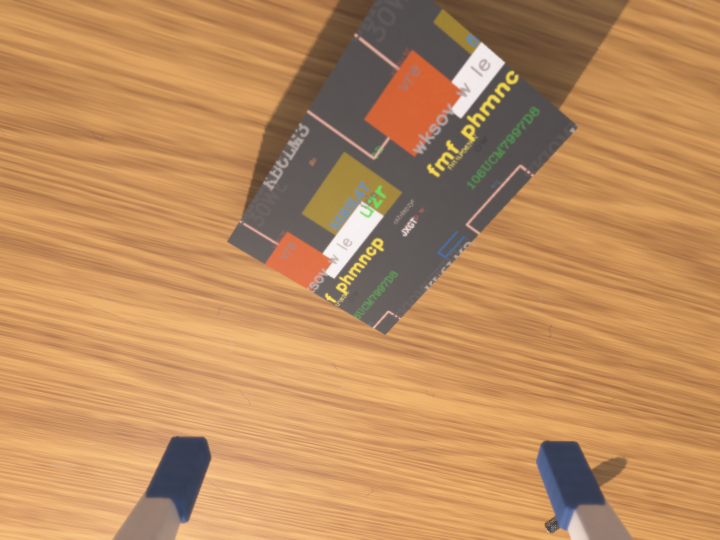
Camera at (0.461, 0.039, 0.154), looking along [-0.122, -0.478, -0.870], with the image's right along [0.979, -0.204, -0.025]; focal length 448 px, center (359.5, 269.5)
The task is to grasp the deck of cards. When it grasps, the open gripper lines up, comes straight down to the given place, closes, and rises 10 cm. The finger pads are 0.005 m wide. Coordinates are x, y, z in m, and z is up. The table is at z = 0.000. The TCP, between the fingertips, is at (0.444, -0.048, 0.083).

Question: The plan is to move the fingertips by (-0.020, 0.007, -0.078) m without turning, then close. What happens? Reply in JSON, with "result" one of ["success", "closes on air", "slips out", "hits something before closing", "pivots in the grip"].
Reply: {"result": "hits something before closing"}

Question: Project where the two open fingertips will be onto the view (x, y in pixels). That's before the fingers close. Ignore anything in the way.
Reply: (218, 271) and (417, 272)
